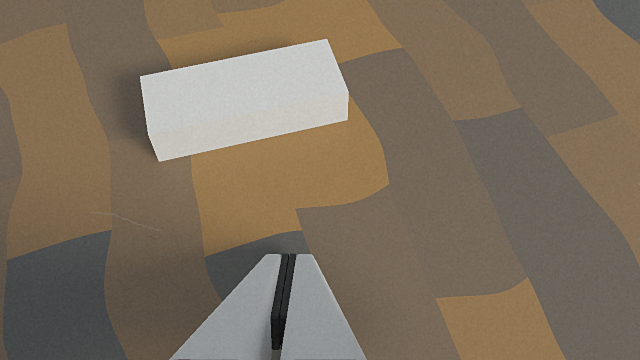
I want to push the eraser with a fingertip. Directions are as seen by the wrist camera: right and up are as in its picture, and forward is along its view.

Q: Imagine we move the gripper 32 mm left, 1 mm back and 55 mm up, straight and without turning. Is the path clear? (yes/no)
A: yes
